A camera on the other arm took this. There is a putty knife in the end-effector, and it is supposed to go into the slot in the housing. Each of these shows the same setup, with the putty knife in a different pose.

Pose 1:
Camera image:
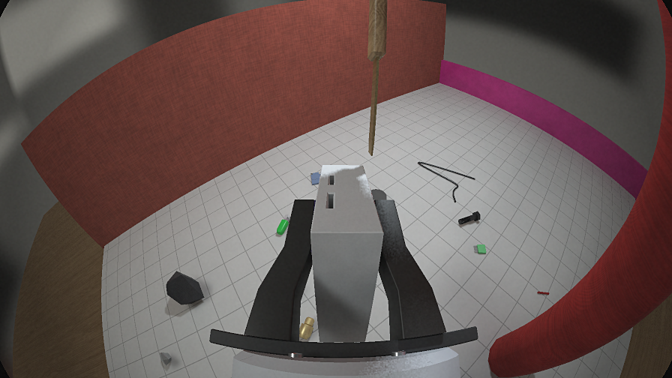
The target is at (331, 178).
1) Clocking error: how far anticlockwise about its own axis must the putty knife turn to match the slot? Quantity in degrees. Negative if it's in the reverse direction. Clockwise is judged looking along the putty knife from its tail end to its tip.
0
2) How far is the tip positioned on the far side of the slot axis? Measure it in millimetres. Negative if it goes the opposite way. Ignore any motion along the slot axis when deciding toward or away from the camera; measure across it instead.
25
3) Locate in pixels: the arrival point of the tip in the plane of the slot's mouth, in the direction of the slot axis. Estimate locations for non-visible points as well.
(369, 165)

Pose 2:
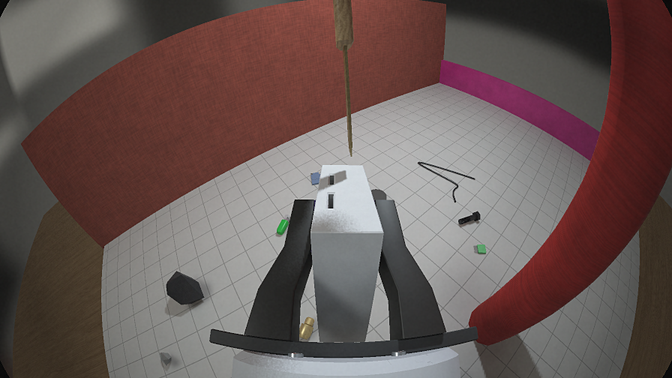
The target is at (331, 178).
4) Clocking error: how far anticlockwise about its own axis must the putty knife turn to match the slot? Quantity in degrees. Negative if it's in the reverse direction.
-1
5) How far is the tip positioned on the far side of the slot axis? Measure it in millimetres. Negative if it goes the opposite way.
11
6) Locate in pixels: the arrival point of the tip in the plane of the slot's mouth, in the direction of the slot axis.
(350, 172)

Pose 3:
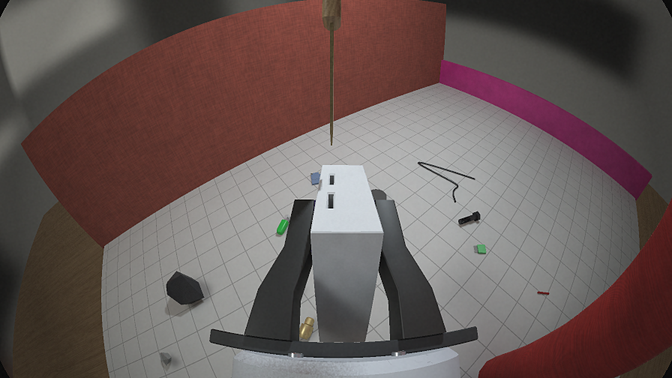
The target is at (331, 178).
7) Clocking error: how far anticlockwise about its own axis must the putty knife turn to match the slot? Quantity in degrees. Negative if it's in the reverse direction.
0
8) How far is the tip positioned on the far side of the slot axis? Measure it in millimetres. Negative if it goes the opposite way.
0
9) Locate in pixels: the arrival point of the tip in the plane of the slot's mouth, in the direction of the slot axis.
(331, 178)

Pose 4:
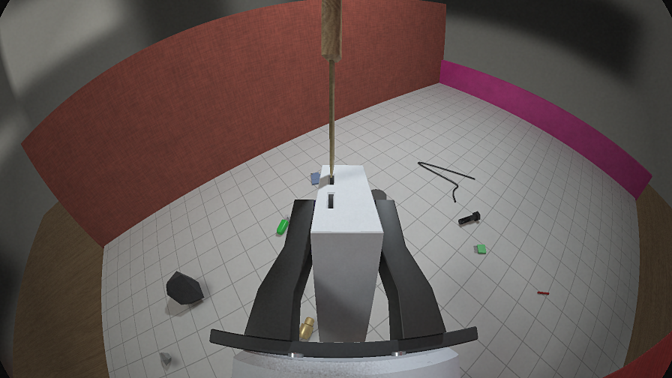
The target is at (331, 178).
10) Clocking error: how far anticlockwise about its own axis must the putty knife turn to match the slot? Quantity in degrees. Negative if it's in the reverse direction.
4
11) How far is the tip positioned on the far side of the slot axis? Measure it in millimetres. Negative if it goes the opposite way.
2
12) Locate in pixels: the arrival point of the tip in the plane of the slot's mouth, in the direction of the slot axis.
(332, 177)

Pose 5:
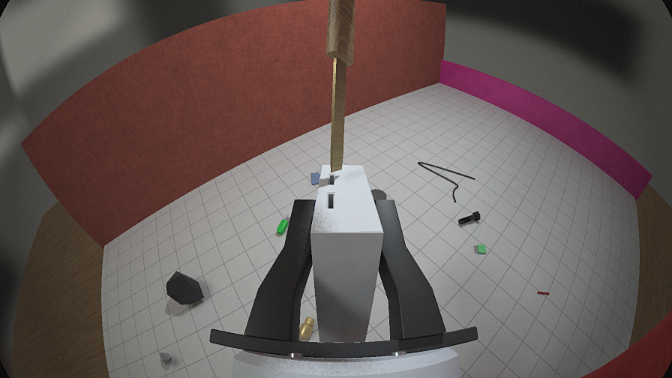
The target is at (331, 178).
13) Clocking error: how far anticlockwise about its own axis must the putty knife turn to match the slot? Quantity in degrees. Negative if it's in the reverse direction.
24
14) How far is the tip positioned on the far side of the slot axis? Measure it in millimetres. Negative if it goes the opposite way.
0
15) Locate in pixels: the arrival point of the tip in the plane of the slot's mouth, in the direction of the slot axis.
(336, 178)

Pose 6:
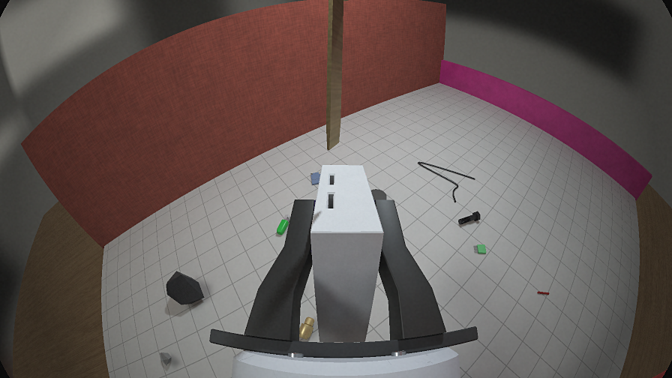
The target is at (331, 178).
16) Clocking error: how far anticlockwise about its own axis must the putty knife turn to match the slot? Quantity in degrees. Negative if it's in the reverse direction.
16
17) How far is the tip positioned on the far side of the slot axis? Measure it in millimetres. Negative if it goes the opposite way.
-31
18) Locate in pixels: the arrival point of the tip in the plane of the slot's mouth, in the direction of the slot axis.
(333, 206)

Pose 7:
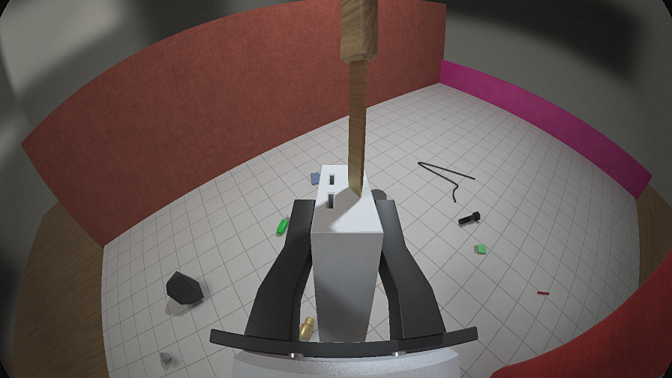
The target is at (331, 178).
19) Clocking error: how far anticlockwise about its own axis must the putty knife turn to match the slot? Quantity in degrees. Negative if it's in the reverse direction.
-21
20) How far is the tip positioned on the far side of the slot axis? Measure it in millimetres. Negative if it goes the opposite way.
-17
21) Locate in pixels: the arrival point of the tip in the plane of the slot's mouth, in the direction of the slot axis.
(354, 192)

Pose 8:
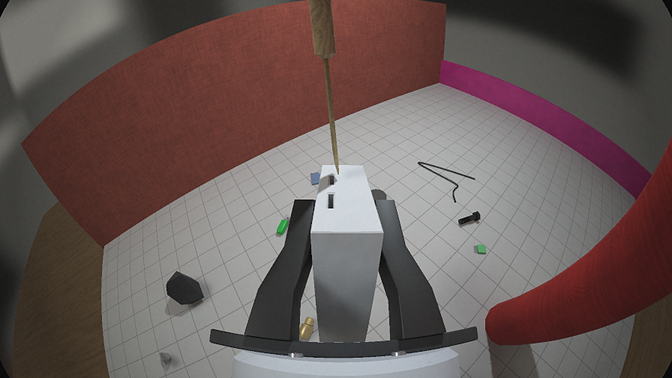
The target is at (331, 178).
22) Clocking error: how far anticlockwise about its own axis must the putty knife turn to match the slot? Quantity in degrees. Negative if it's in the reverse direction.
-7
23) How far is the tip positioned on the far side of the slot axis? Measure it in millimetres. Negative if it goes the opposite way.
4
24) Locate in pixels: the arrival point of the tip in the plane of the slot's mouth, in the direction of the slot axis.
(336, 176)
